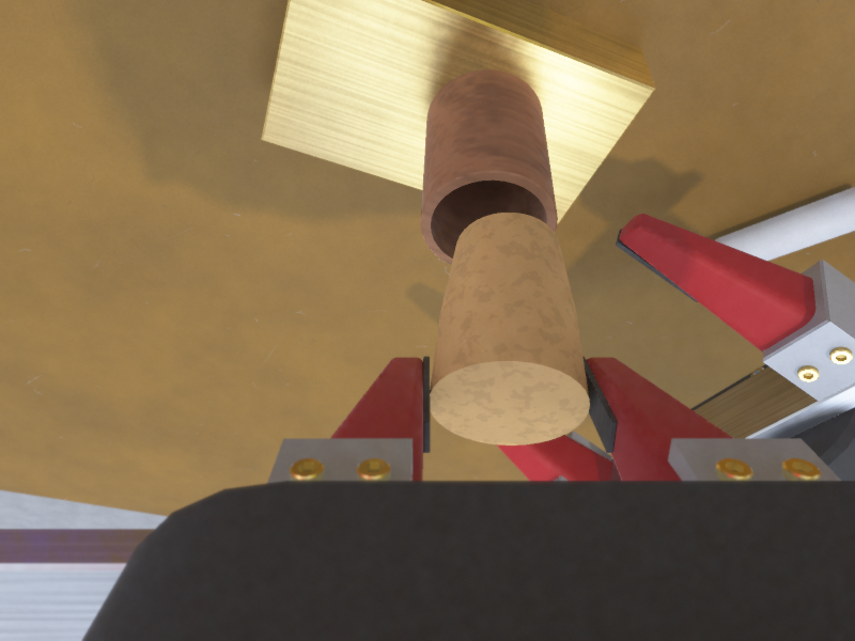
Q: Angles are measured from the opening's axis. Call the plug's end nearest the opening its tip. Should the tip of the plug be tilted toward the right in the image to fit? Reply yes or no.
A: no
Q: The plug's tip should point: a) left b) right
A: a
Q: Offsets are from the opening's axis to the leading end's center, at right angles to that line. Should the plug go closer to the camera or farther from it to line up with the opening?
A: Farther
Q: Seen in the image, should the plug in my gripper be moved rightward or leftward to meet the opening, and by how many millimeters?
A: Leftward, 4 mm
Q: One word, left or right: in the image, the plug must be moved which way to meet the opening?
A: left
